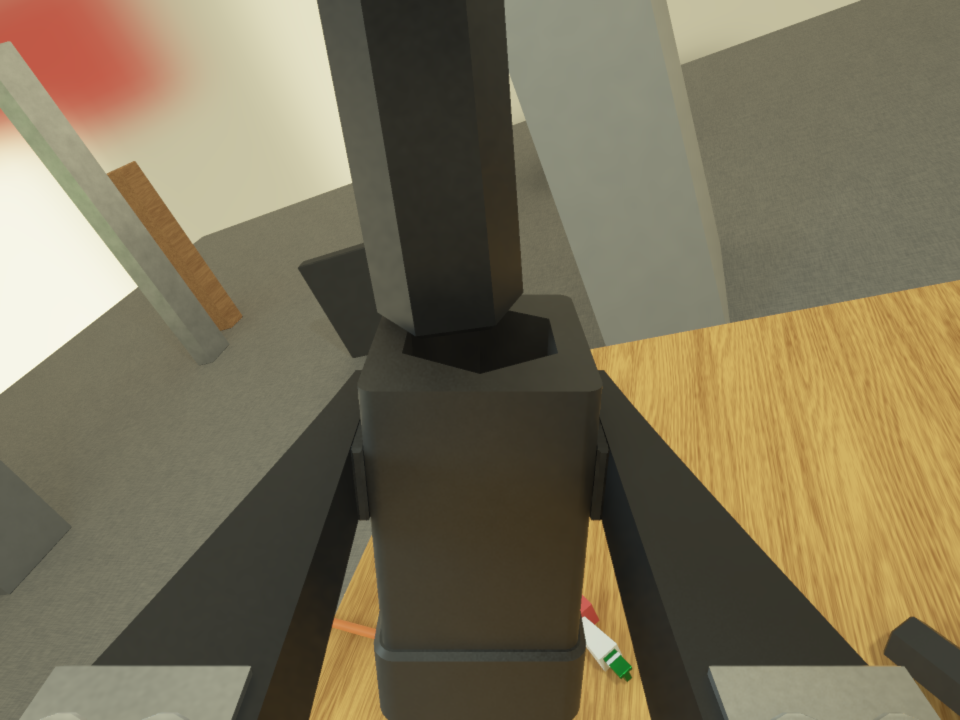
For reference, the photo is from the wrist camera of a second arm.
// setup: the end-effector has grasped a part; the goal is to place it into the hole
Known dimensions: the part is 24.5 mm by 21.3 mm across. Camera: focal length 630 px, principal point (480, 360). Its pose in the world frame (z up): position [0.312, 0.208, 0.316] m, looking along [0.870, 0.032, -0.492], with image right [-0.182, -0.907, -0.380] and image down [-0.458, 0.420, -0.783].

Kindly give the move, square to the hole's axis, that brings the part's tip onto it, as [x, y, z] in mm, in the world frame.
[-8.7, -3.0, -1.0]
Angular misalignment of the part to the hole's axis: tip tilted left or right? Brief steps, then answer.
Tip at (451, 308)
30 mm back along its center line: (427, 120)
If it were straight, that would be at (447, 117)
The difference has a component of 19.9 px left
At about 6.9 px/mm, that's 19.9 / 6.9 = 2.9 mm
Its tail end leans asin(2.9 / 30) = 6° that way, so its tip points right
Answer: Right
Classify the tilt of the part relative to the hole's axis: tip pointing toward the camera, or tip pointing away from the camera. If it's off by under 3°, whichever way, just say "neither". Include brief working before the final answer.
Tip at (451, 308)
30 mm back along its center line: (427, 120)
If it were straight, that would be at (447, 117)
The difference has a component of 1.4 px toward the camera
At about 0.72 px/mm, that's 1.4 / 0.72 = 1.9 mm
Its tail end leans asin(1.9 / 30) = 4° that way, so its tip points away from the camera
Answer: Away
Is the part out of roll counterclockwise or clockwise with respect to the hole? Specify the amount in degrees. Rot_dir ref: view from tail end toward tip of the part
24° clockwise
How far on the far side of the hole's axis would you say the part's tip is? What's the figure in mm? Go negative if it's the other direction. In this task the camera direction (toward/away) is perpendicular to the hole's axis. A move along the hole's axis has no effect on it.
+8.1
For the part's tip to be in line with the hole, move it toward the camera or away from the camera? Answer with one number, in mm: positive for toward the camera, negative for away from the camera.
+8.1
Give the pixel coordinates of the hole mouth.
(480, 334)
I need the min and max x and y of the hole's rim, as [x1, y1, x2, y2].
[403, 305, 556, 371]
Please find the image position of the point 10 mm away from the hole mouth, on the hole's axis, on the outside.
(480, 273)
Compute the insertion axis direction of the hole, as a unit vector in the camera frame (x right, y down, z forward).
[0.00, 0.90, 0.44]
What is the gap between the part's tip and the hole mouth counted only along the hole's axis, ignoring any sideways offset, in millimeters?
1.3
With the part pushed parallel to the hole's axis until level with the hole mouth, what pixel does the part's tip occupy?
(451, 315)
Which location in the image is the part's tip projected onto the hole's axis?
(480, 327)
